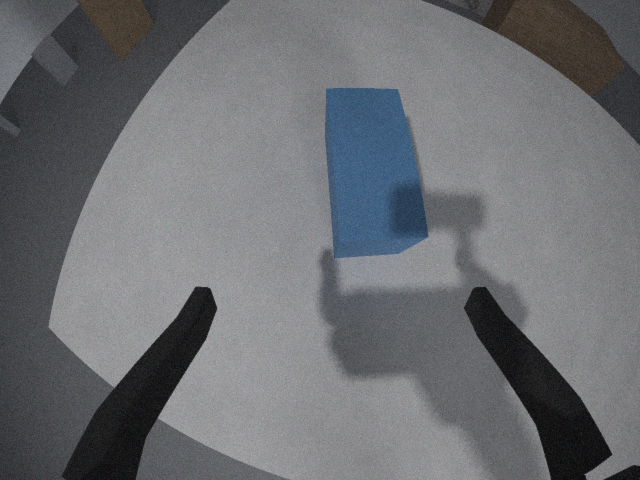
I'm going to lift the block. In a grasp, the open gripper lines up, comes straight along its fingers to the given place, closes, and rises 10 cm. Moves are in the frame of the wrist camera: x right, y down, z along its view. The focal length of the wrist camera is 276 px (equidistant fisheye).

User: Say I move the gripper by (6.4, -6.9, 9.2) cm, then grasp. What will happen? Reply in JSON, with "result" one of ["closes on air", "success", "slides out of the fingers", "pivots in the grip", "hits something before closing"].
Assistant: {"result": "hits something before closing"}
